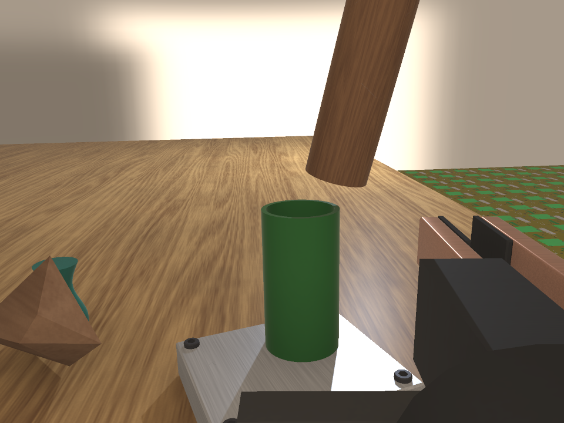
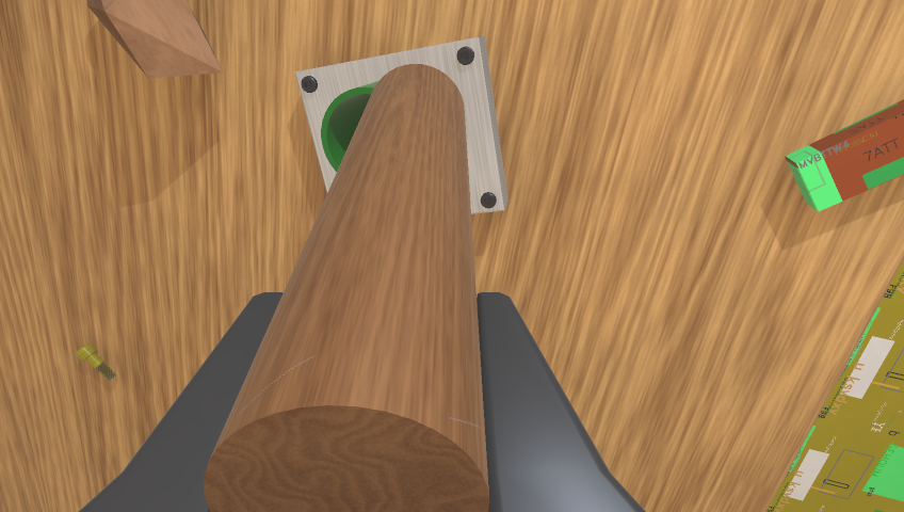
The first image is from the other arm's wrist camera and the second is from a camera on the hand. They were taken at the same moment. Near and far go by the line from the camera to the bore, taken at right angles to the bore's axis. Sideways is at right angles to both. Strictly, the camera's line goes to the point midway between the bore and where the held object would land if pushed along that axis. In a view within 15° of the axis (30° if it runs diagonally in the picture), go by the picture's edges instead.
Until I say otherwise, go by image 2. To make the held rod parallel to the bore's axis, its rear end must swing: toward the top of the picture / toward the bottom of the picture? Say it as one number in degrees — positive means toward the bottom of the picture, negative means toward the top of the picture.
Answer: -13
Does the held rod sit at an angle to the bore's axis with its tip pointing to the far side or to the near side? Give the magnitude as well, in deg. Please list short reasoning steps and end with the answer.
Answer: Tip at (416, 113)
50 mm back along its center line: (402, 194)
If it were straight, that would be at (345, 154)
The difference has a component of 25.3 px to the near side
At about 4.87 px/mm, that's 25.3 / 4.87 = 5.2 mm
Its rear end leans asin(5.2 / 50) = 6° that way, so its tip points to the far side
Answer: far side, 6°
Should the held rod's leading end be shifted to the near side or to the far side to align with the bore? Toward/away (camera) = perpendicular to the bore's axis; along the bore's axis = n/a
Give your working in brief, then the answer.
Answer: Image 2: tip at (416, 113), bore at (368, 140)
Image 1: tip at (335, 176), bore at (300, 208)
Let g be the gap along the axis, d the offset away from image 2's camera, and s the offset downward in image 2
s ≈ 0.1 mm
In image 2 it looks -14.7 mm out along the axis: 0.39 g + 0.92 d = -14.7
In image 1 it looks 12.9 mm out along the axis: 0.97 g - 0.17 d - 0.17 s = 12.9
Solving: g = 9.8 mm, d = -20.1 mm
Answer: far side
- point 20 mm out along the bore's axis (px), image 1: (299, 156)
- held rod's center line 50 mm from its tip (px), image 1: (369, 49)
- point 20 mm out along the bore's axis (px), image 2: (342, 155)
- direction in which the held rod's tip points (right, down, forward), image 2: [0.00, -0.53, 0.85]
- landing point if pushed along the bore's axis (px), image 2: (426, 107)
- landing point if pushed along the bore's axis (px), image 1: (335, 199)
